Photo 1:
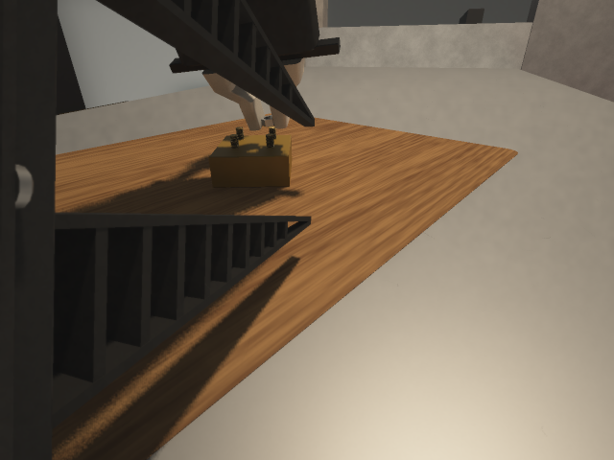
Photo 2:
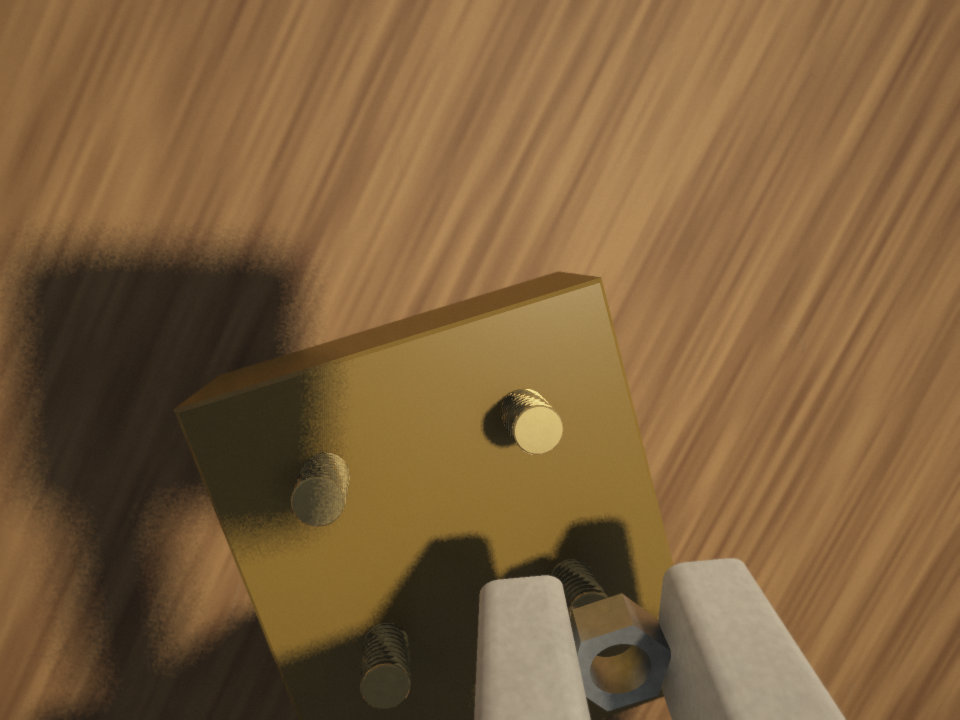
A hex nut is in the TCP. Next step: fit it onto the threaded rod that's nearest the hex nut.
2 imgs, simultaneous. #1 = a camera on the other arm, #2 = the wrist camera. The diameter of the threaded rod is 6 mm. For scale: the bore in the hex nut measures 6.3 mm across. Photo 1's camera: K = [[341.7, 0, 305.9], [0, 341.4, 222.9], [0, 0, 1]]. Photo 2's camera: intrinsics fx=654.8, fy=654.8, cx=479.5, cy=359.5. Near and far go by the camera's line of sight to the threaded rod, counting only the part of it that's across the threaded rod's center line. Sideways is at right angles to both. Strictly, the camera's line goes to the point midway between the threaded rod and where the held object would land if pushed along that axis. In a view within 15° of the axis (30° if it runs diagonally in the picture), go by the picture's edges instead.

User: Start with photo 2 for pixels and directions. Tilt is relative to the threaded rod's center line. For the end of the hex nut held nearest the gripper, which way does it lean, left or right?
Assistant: left

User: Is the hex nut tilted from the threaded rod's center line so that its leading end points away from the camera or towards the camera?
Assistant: towards

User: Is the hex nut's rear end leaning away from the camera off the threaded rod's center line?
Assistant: yes

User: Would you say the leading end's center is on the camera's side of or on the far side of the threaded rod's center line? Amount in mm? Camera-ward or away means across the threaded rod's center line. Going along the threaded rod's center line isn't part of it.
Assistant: camera's side, 1.6 mm

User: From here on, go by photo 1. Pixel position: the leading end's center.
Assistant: (269, 124)

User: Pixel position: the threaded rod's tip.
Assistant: (269, 134)

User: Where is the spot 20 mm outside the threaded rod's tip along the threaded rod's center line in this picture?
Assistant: (267, 105)

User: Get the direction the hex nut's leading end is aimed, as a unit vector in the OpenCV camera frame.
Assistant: [0.13, 0.81, 0.57]

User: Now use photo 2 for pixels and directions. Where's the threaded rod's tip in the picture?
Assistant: (591, 615)

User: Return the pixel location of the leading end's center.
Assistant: (608, 633)

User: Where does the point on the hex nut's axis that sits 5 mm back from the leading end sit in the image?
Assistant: (620, 668)

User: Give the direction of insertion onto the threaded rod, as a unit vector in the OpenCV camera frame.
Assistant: [-0.13, -0.17, 0.98]

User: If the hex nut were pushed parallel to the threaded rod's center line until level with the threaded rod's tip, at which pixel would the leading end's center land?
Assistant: (590, 601)

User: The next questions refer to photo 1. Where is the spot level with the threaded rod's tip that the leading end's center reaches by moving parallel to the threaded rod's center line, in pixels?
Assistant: (270, 134)
